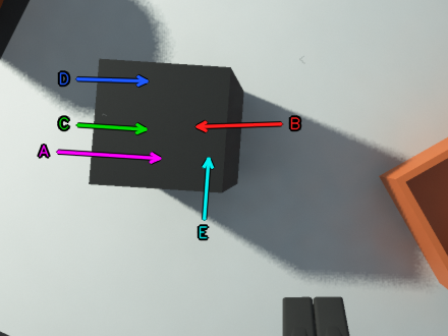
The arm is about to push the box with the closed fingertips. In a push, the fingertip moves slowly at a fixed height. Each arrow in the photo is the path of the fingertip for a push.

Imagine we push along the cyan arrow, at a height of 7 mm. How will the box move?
It slides, and turns counterclockwise by about 10° (seen from above).

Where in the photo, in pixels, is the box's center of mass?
(178, 130)

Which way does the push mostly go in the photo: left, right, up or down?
up
